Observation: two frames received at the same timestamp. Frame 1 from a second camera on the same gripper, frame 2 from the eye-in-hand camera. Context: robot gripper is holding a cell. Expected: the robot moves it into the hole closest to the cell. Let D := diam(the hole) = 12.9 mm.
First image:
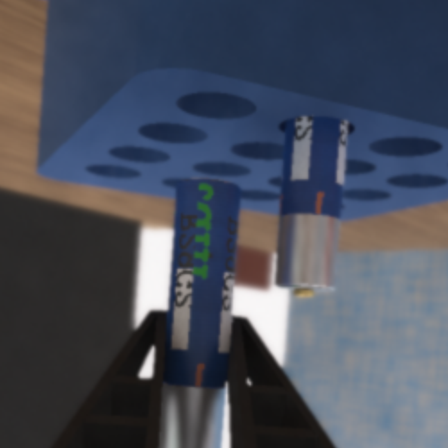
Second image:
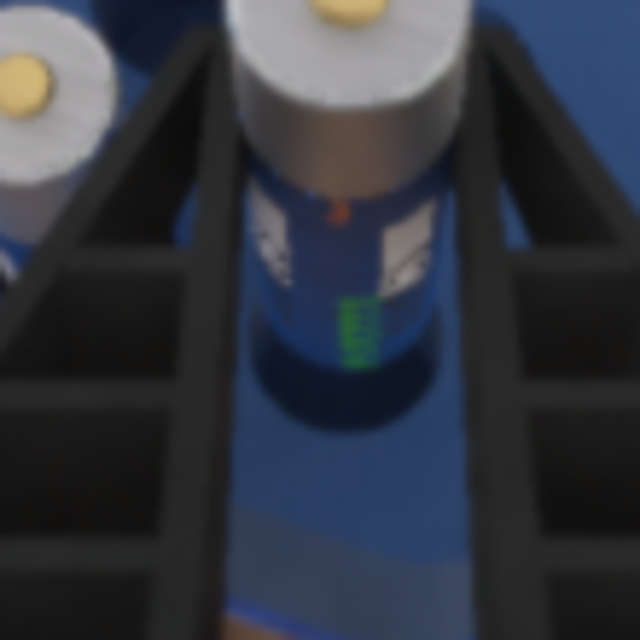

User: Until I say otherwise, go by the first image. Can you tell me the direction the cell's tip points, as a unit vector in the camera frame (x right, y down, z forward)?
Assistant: [0.07, -1.00, -0.03]
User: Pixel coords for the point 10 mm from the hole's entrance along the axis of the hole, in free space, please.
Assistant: [211, 169]
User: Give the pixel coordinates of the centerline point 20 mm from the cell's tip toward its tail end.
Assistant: [199, 310]
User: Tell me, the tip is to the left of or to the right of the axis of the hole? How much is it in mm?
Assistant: 0 mm
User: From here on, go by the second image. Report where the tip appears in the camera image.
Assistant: [349, 286]
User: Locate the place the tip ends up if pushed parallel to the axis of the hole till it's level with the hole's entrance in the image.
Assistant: [349, 340]
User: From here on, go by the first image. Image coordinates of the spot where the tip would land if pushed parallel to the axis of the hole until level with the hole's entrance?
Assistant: [214, 105]
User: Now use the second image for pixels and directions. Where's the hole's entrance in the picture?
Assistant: [345, 337]
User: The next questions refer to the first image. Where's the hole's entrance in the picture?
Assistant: [216, 106]
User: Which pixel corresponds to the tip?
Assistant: [209, 185]
